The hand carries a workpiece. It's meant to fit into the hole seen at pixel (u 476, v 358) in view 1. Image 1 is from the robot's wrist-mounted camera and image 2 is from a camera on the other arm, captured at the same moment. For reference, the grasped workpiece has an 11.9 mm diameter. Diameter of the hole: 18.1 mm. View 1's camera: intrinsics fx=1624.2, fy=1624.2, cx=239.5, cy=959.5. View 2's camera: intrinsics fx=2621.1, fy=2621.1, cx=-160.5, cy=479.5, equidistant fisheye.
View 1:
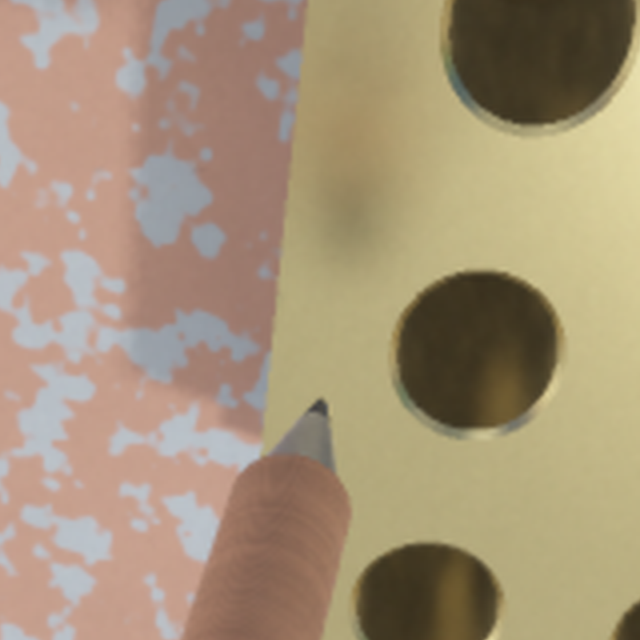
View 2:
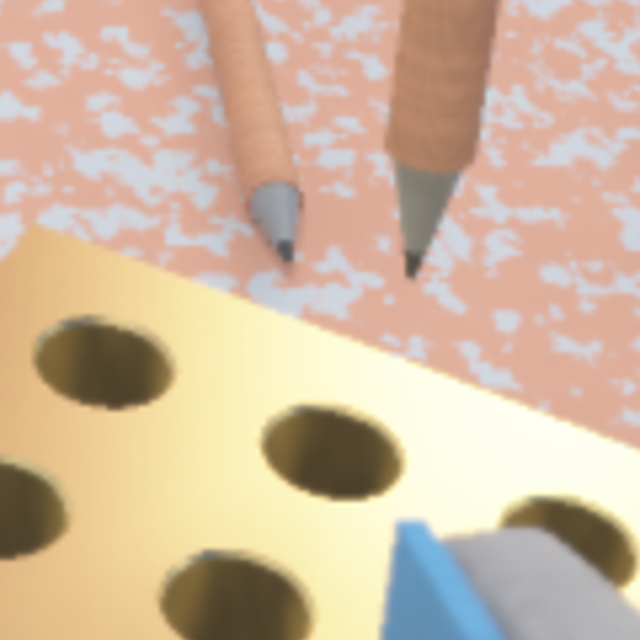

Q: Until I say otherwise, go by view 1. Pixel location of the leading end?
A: [321, 403]

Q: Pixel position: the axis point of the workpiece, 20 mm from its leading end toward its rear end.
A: [289, 512]

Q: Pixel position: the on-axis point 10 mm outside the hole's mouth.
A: [474, 398]

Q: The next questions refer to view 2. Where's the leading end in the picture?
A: [411, 277]

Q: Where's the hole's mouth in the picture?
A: [333, 450]

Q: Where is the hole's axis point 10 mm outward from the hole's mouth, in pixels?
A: [347, 392]

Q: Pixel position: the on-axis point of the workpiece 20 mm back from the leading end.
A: [430, 144]

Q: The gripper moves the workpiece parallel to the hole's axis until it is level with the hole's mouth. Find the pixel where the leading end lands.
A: [384, 387]

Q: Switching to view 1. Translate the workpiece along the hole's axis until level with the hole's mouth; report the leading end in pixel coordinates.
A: [335, 326]

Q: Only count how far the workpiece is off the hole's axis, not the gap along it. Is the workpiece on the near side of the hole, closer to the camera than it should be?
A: Yes

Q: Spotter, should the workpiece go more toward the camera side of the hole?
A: No

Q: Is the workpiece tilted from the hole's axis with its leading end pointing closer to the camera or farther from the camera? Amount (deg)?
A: 4.7 deg closer

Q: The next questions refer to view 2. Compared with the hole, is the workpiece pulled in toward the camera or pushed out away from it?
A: Pushed out

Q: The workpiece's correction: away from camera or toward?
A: Toward the camera.
